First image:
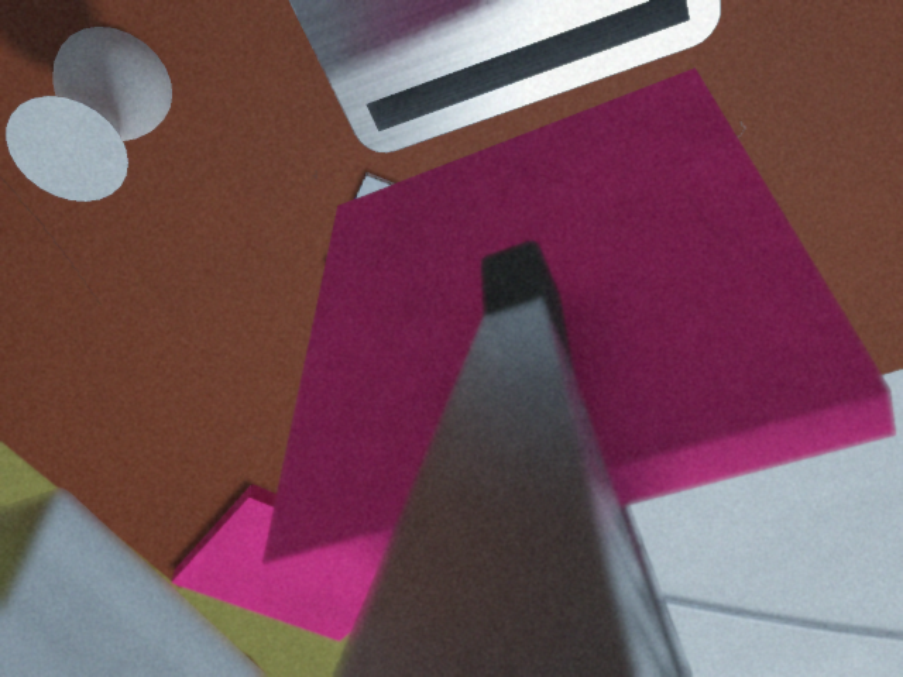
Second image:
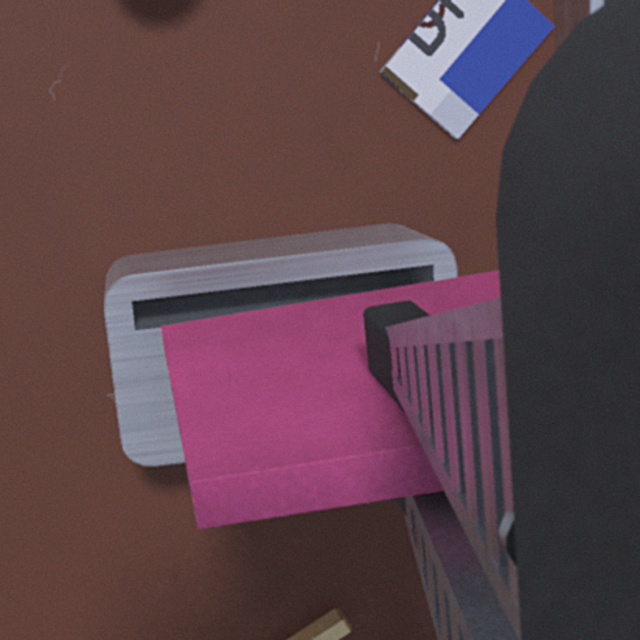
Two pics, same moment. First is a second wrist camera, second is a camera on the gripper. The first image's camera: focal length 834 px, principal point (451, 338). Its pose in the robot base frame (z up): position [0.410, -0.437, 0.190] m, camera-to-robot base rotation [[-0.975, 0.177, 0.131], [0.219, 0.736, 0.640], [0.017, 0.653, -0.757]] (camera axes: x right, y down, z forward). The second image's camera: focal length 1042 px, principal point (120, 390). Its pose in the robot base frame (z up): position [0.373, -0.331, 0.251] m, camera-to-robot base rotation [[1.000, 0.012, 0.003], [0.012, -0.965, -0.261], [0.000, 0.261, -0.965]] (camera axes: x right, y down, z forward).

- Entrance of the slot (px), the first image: (523, 63)
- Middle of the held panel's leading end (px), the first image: (512, 155)
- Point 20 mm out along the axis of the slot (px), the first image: (532, 108)
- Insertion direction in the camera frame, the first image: [-0.02, -0.65, 0.76]
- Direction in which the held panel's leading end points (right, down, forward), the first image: [0.00, -0.63, 0.78]
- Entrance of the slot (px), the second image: (282, 297)
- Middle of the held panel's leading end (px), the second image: (334, 313)
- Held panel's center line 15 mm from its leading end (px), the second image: (352, 333)
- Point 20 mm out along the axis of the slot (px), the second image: (298, 315)
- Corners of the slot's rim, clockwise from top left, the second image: (131, 301), (433, 264), (434, 294), (134, 330)
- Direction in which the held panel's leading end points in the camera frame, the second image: [-0.01, -0.29, 0.96]
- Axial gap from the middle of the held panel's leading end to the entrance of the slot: 30.4 mm
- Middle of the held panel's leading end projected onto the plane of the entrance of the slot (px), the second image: (306, 286)
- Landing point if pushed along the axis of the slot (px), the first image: (501, 80)

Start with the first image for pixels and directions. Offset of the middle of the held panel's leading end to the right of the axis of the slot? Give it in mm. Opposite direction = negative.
-4.8

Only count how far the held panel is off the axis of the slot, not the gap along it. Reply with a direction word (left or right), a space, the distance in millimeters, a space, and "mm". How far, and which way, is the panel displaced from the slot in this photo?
left 4.8 mm

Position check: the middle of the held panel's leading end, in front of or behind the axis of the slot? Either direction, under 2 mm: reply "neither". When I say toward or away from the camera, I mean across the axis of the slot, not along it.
Behind

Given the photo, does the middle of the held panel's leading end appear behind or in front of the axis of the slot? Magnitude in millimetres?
2.5 mm behind

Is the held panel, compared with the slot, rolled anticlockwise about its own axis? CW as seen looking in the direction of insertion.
Yes

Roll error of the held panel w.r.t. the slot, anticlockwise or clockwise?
Anticlockwise

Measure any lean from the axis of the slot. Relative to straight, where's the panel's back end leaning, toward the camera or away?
It's leaning toward the camera.

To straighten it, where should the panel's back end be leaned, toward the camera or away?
It should be leaned away from the camera.

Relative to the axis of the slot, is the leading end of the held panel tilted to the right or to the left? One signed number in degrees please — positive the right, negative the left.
1

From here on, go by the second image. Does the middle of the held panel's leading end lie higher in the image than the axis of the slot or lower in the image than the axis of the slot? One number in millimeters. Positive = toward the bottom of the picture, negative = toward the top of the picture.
-2.4

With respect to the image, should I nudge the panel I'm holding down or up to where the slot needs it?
down
